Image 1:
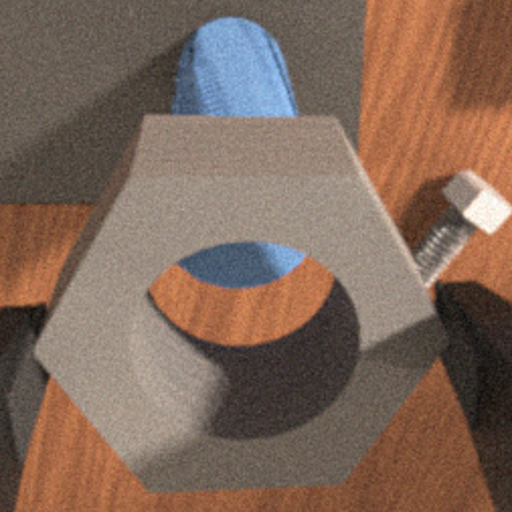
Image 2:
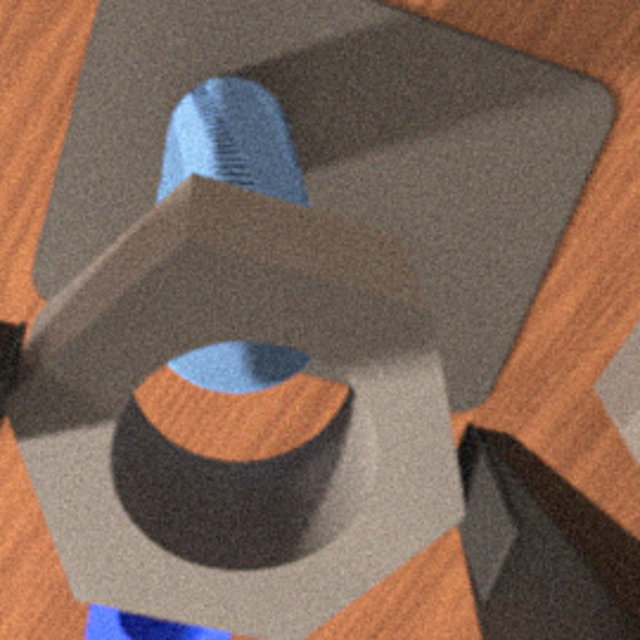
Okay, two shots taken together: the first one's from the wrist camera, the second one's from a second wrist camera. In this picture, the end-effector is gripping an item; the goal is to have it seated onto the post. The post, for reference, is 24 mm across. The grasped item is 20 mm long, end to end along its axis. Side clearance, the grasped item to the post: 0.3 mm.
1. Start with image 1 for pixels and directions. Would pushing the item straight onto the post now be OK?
Yes. It's lined up and straight, so push it straight on.
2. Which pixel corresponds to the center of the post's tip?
[239, 218]
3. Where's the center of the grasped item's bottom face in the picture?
[241, 262]
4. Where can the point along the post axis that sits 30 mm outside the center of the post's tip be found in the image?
[244, 324]
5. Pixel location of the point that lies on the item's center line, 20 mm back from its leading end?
[246, 344]
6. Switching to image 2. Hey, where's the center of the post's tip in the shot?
[239, 311]
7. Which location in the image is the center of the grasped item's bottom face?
[241, 364]
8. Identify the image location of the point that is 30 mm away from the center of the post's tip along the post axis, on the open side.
[245, 436]
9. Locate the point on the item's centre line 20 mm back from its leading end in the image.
[245, 460]
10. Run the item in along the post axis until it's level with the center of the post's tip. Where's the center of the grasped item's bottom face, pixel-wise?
[239, 312]
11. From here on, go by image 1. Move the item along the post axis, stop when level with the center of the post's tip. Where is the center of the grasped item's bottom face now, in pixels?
[239, 217]
